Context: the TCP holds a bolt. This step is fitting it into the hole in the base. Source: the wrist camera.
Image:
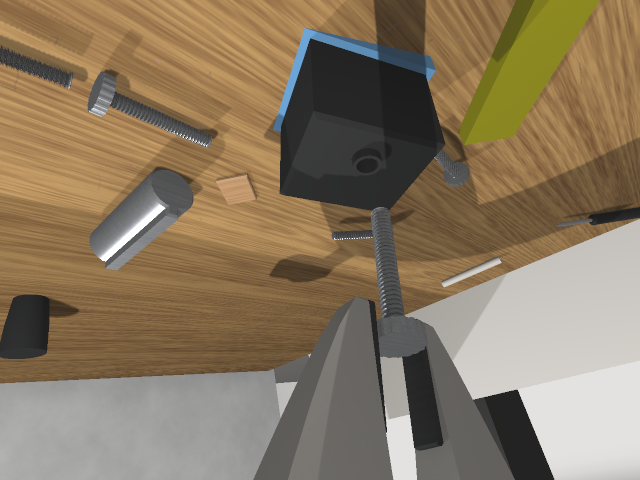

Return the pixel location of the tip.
x=380, y=213
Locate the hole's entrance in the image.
x=367, y=165
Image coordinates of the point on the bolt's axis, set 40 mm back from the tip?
x=395, y=333
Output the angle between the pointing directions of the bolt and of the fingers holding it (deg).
0 degrees
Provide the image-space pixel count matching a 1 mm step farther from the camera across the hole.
1.9
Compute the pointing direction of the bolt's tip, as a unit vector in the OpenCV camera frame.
[0.00, -0.76, 0.64]
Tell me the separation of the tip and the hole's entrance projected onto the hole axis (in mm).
22.1 mm
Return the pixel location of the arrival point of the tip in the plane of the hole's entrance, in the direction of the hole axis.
x=372, y=159
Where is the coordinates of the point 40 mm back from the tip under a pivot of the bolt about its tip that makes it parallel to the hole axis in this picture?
x=399, y=342
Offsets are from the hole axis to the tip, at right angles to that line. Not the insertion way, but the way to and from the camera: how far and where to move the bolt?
3.1 mm farther from the camera
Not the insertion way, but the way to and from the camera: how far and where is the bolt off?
3.1 mm too close to the camera
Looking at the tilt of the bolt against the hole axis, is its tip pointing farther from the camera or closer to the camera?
farther
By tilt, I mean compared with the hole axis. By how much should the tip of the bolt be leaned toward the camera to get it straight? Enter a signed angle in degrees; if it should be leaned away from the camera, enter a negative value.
10°
